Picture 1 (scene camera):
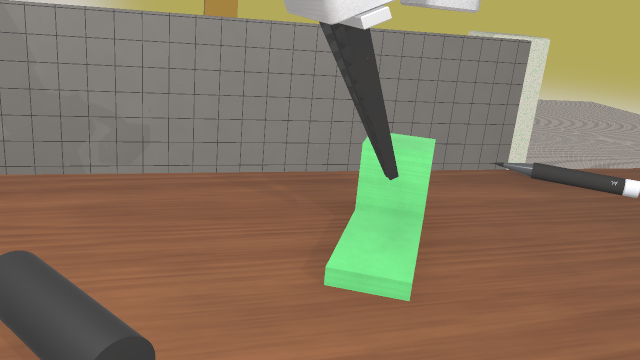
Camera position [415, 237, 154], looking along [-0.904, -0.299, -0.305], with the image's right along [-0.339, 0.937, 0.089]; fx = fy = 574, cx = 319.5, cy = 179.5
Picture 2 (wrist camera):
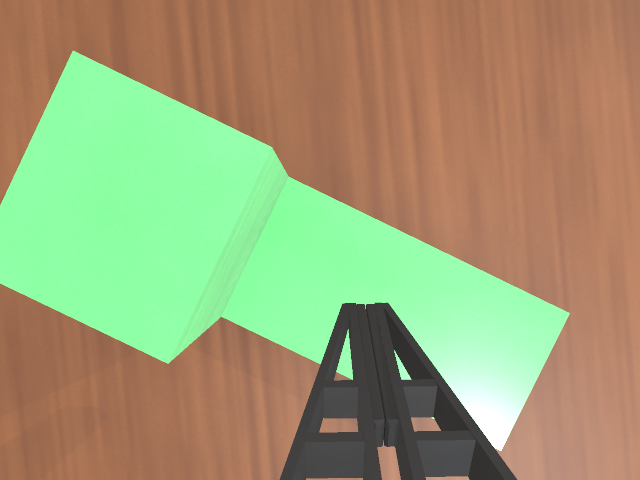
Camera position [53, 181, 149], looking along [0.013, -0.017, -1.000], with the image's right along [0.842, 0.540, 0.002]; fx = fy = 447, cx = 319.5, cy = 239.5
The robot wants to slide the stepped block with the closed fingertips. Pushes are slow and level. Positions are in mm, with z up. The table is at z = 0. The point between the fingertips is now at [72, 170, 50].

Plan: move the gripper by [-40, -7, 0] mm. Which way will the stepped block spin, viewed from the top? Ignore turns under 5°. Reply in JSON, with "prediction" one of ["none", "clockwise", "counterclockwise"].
{"prediction": "none"}

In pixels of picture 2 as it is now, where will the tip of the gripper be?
[196, 241]

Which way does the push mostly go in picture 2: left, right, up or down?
left

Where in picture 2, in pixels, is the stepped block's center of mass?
[245, 246]

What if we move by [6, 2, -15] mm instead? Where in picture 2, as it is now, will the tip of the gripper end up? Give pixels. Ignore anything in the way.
[382, 308]

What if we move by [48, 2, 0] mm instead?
[550, 421]
